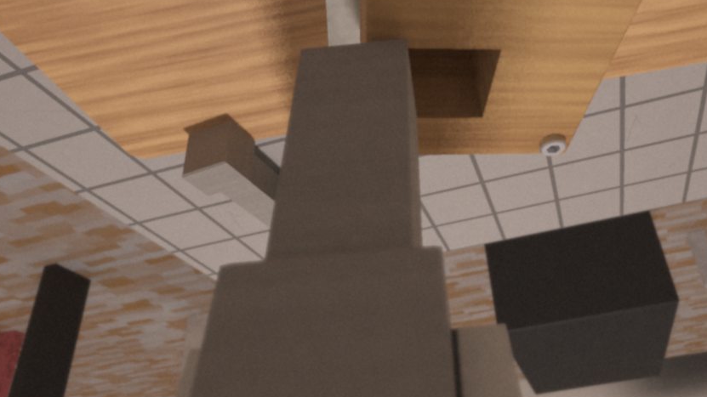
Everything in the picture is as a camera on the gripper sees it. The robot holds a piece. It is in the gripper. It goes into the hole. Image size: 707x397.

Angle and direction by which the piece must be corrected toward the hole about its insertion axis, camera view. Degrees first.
10° clockwise
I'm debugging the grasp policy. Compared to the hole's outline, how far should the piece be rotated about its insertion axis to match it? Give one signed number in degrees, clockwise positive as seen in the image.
10°
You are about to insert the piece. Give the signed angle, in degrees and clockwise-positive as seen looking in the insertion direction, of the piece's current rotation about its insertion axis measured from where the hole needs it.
-10°
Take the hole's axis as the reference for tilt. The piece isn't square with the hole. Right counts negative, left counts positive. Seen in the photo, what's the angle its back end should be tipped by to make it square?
-2°
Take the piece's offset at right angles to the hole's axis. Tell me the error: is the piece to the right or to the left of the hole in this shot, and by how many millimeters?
To the left, 16.4 millimeters
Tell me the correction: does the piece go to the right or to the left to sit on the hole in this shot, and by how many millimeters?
To the right, 16.4 millimeters
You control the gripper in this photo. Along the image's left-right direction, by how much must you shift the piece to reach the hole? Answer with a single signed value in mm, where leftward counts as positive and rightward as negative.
-16.4 mm
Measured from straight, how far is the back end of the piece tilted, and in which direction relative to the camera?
10°, toward the camera
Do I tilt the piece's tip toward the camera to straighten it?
Yes.
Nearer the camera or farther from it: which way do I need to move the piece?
Farther from it.
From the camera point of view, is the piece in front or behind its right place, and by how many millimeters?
In front, 5.1 mm
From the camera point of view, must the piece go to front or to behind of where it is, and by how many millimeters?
To behind, 5.1 mm
